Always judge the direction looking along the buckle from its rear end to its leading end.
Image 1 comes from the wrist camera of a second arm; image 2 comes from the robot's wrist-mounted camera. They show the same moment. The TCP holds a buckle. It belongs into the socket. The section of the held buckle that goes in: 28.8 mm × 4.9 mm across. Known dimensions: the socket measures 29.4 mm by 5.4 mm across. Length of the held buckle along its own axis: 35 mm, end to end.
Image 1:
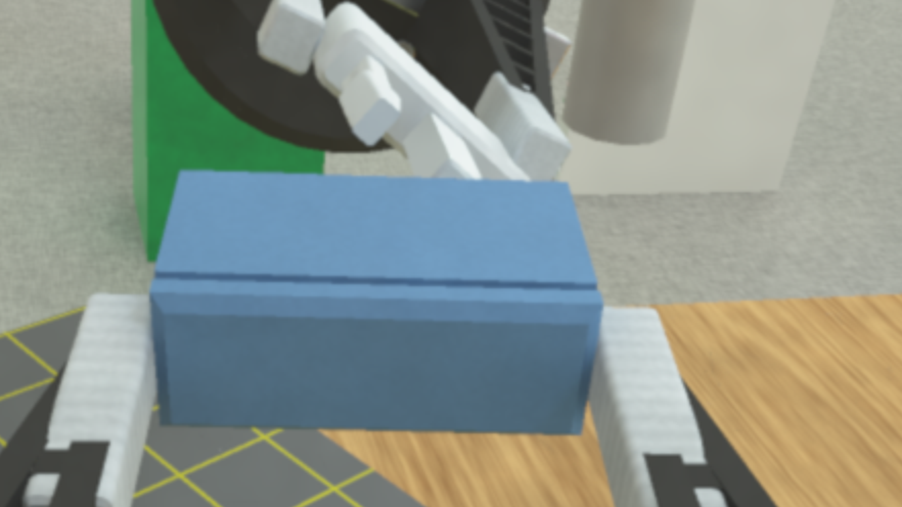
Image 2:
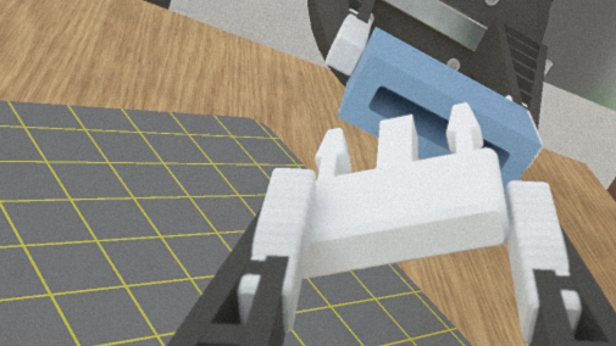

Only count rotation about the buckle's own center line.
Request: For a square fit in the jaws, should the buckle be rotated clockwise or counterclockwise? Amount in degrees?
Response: 16° clockwise
